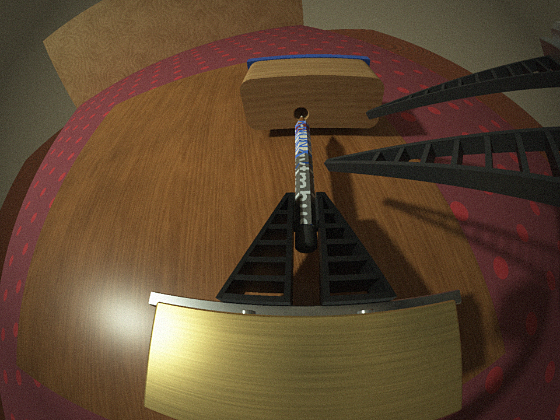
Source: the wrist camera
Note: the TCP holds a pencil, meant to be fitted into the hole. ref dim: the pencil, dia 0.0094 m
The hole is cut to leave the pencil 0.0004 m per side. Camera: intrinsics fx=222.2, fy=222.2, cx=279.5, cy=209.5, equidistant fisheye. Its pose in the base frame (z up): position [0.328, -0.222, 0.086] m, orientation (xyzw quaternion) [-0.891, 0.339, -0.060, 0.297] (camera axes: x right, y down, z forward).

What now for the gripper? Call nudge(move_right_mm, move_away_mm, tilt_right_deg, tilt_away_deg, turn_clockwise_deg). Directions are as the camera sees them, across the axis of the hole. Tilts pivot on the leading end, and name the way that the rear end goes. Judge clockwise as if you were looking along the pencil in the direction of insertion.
nudge(-0.3, 0.2, 0, 0, 0)
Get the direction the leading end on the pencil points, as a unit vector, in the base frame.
[0.68, 0.74, 0.00]
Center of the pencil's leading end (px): x=301, y=116
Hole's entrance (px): x=301, y=114
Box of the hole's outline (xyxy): [294, 107, 308, 119]
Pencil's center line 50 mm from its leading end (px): x=304, y=164
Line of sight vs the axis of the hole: 31°
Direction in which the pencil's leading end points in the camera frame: [0.05, -0.82, 0.57]
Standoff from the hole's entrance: 3.6 mm
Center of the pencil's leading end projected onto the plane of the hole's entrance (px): x=301, y=113
